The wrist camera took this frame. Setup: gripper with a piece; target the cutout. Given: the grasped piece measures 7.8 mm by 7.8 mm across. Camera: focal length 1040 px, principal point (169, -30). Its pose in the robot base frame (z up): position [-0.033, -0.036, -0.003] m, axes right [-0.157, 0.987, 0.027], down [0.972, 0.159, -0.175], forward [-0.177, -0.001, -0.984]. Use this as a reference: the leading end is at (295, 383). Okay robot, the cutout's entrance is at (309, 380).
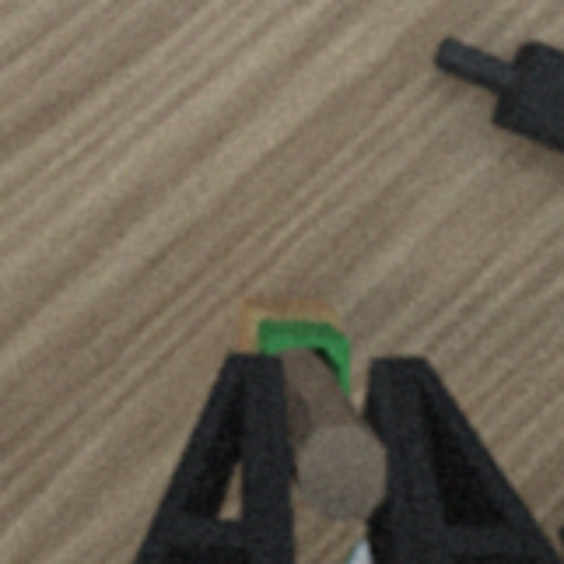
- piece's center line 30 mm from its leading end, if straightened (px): (344, 456)
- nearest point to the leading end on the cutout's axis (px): (323, 397)
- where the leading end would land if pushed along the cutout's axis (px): (283, 366)
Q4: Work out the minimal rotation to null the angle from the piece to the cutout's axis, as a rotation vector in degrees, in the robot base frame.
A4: [-1, -2, 0]
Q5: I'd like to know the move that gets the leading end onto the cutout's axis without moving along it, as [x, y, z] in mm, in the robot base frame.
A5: [1.1, 3.5, 0.0]
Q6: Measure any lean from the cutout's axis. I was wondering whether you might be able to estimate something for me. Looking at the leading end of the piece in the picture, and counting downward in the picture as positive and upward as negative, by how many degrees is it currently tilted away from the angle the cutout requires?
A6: -1.6°
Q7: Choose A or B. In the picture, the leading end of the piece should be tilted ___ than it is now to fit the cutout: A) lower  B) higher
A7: A
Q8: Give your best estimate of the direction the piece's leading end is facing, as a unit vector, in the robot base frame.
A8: [-0.03, 0.01, -1.00]
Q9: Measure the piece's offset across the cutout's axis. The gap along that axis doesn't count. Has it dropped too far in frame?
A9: No
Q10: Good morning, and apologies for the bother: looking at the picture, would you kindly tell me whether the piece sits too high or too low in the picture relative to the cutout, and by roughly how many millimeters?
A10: Too high, by 1.6 mm
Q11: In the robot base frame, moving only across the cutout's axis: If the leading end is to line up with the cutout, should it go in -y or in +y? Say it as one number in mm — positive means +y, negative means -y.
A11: 3.5
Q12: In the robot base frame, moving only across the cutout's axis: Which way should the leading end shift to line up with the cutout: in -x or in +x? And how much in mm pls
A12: +x, 1.1 mm
